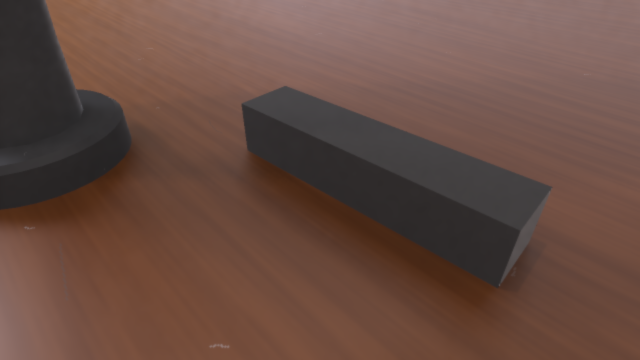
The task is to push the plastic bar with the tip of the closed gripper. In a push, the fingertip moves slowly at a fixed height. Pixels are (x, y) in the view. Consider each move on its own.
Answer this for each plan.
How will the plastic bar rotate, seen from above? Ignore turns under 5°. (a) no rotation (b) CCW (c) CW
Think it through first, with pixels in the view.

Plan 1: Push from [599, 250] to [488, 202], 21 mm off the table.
Center of mass: [368, 164]
The line of the push goes through the center of mass.
That leaves almost no lever to turn it.
Answer: a

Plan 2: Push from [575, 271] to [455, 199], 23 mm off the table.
Center of mass: [368, 164]
The line of the push goes through the center of mass.
That leaves almost no lever to turn it.
Answer: a
